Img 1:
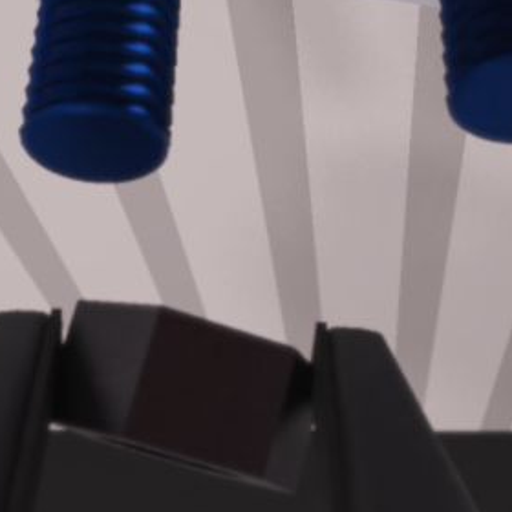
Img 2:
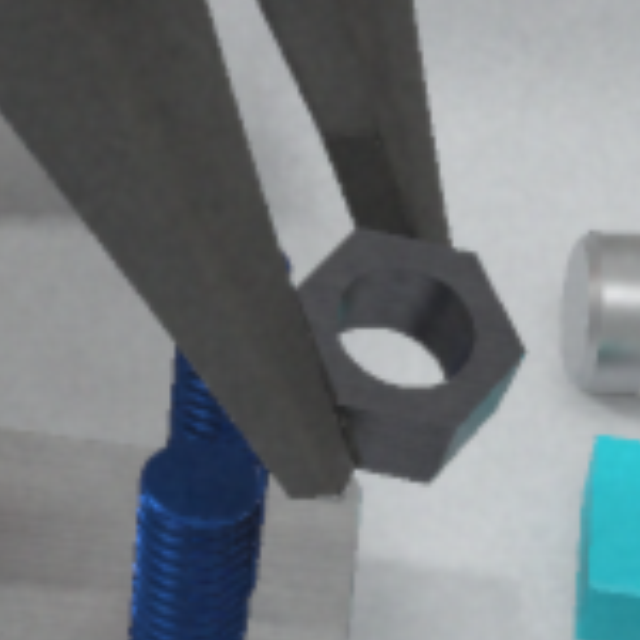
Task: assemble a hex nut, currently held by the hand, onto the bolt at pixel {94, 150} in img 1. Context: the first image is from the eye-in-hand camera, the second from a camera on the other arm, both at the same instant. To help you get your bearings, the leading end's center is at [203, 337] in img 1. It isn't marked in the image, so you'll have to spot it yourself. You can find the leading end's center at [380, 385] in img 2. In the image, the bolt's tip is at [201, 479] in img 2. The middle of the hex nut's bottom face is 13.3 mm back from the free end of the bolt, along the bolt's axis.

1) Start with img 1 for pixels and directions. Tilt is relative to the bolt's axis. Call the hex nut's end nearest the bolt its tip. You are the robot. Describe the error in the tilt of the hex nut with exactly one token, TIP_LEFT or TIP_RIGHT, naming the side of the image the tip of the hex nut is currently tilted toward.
TIP_RIGHT
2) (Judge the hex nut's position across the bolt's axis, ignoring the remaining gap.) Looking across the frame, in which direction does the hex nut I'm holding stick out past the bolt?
To the right.
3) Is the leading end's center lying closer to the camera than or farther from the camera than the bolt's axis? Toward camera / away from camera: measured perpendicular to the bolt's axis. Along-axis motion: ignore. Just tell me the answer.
Farther
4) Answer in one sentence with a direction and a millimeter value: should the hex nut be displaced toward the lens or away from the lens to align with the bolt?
It should be displaced 17 mm toward the lens.
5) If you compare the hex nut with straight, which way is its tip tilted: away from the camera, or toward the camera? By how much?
Toward the camera, 13 degrees
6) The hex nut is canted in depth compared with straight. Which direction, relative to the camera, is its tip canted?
Toward the camera
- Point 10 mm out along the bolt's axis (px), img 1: [84, 236]
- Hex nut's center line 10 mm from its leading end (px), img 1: [178, 425]
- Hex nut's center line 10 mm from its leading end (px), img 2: [398, 342]
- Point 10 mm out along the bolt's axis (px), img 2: [206, 420]
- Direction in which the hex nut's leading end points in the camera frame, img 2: [-0.14, 0.50, 0.85]
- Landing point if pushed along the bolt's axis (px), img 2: [368, 463]
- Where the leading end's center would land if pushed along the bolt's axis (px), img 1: [209, 231]
